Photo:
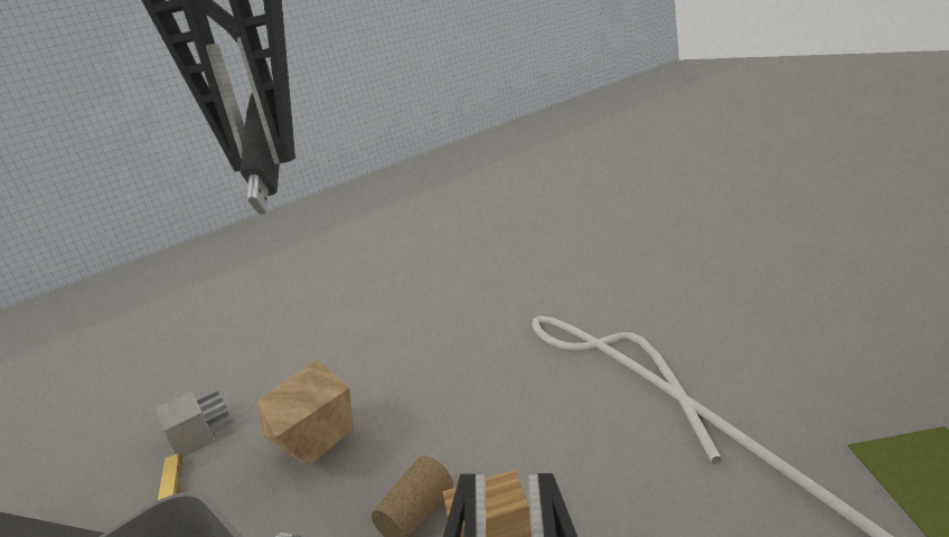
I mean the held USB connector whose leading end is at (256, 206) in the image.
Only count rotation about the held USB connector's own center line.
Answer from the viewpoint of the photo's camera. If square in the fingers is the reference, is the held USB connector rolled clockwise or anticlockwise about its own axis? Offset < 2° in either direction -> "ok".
clockwise

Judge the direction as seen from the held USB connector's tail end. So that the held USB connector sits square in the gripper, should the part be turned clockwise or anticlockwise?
clockwise
